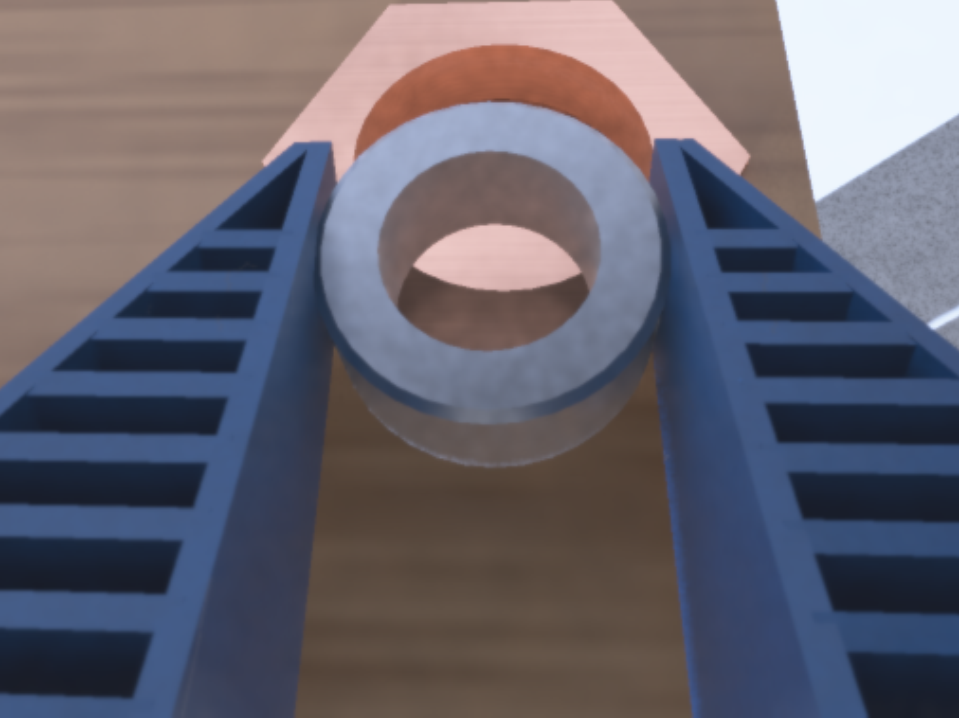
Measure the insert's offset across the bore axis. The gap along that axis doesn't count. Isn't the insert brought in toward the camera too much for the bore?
Yes
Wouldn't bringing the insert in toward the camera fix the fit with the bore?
No
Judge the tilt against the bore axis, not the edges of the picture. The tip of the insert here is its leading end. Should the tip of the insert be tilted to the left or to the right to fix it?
The tip should be tilted to the left.
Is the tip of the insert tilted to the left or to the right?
The tip is tilted to the right.
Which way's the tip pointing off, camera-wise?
Away from the camera.
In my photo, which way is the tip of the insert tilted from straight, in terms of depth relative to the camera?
Away from the camera
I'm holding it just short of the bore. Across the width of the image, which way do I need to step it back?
To the right.
